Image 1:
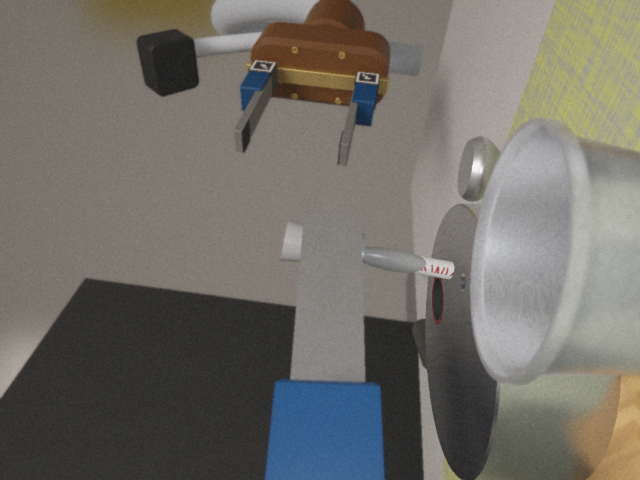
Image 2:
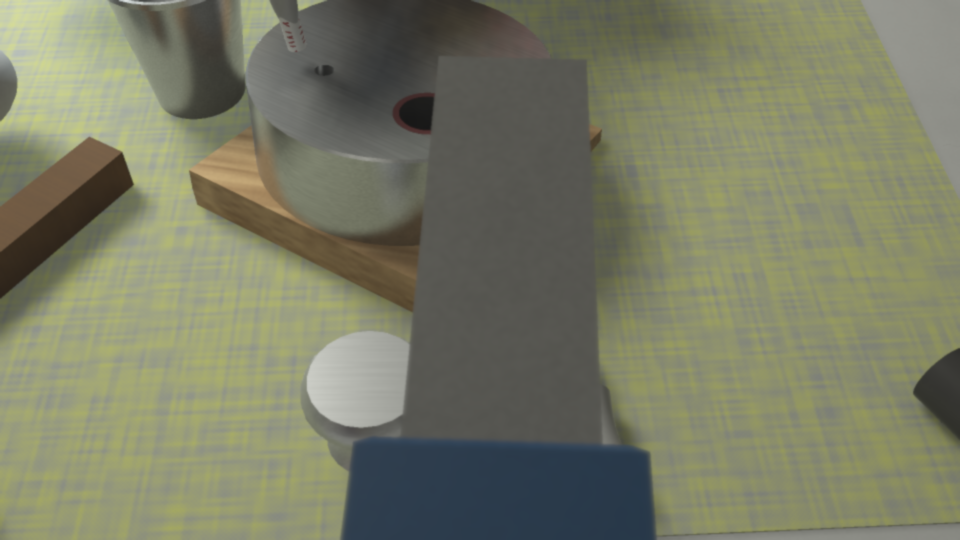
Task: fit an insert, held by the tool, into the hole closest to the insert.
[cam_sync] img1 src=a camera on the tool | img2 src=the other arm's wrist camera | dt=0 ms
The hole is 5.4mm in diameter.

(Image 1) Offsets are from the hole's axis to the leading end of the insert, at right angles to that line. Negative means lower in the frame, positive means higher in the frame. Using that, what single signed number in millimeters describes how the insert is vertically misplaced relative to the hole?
+3.2 mm
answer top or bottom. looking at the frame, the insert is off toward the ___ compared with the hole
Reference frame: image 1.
top
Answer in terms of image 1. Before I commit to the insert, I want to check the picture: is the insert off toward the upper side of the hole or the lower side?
It's off toward the upper side in the picture.
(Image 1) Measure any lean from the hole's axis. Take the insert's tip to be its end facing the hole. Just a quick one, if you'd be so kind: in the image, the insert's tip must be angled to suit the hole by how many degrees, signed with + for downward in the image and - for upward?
-8°
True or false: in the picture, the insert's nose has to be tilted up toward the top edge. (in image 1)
True
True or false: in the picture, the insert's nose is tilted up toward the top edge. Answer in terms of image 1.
False
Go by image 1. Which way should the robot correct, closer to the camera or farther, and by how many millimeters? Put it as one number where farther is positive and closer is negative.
+6.7 mm
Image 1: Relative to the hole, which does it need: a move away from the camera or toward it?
away
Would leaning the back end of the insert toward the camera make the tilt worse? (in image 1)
Yes
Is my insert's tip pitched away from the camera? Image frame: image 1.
Yes.
